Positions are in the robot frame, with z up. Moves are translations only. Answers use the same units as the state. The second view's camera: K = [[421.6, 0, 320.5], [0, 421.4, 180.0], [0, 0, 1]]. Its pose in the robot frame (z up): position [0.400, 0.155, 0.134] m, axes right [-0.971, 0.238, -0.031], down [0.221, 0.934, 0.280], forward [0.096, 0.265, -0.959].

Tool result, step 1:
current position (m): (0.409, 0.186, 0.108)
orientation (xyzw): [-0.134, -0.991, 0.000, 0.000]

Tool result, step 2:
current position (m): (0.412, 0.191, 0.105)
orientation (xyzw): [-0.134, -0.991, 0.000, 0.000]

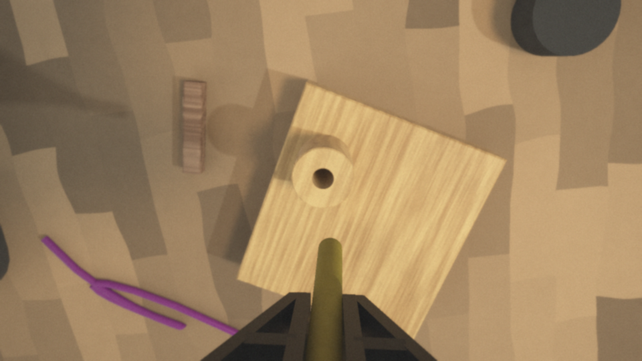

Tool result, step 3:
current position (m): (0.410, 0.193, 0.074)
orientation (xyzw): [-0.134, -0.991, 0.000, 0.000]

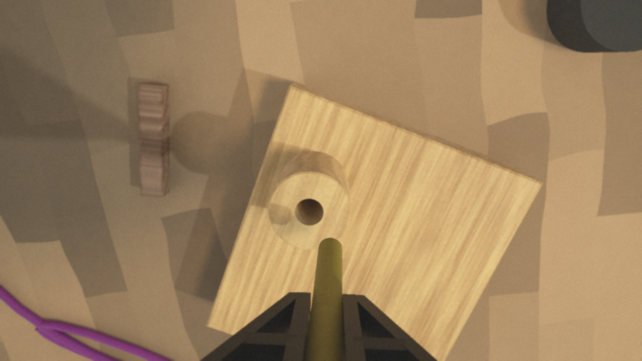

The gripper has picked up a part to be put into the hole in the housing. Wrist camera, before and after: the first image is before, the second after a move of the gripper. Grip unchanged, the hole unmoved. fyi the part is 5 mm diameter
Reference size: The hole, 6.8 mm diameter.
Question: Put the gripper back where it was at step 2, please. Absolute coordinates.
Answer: (0.412, 0.191, 0.105)

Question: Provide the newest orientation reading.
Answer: [-0.134, -0.991, 0.000, 0.000]
